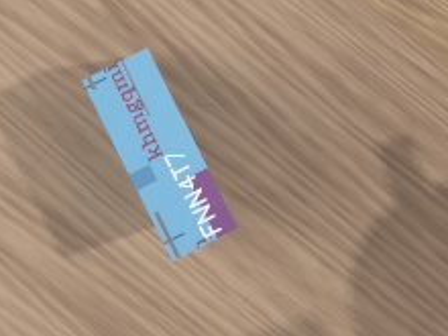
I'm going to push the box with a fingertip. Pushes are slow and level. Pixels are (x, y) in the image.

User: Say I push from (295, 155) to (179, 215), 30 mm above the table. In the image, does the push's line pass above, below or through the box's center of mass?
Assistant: Below it

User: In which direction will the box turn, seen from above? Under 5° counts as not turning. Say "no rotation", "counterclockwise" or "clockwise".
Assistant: clockwise
